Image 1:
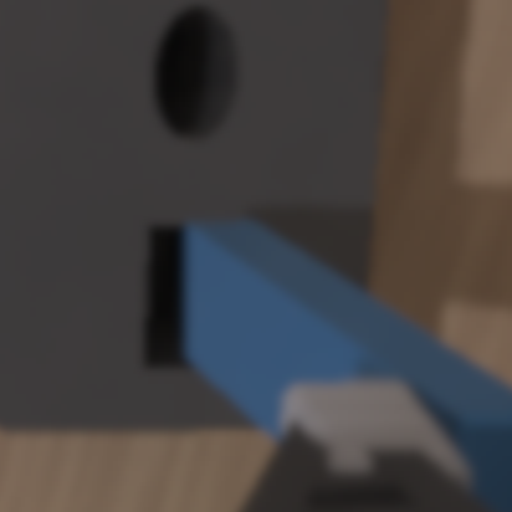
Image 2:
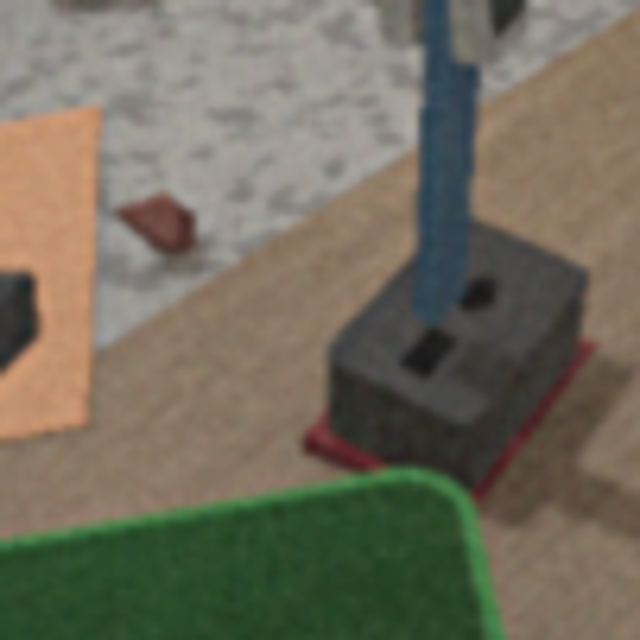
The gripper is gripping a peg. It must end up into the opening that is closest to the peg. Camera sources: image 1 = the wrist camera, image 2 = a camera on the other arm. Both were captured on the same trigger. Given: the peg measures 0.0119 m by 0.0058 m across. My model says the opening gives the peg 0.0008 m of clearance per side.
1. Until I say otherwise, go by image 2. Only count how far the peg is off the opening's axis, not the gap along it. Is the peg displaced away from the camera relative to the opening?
Yes
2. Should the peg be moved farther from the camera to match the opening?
No
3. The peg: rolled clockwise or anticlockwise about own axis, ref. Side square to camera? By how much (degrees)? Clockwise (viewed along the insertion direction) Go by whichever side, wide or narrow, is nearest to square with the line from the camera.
Can't tell exactly from this view: probably between 53° clockwise and 18° clockwise. I'd look again from closer, or from another side.
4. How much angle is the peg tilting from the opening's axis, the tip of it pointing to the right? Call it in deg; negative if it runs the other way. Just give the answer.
0
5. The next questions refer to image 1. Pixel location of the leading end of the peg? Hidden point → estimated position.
(218, 288)
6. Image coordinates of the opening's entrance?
(185, 297)
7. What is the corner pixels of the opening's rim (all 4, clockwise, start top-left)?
(148, 224), (228, 224), (220, 368), (142, 369)
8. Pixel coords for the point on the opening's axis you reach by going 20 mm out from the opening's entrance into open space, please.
(236, 340)
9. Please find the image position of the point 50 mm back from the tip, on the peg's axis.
(375, 411)
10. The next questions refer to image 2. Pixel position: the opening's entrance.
(428, 352)
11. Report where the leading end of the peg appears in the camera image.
(439, 305)
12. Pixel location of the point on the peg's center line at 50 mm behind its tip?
(449, 112)
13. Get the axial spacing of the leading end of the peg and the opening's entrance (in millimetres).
12 mm
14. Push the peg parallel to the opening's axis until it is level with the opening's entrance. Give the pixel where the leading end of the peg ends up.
(437, 343)
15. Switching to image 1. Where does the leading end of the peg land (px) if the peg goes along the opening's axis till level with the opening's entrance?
(189, 265)
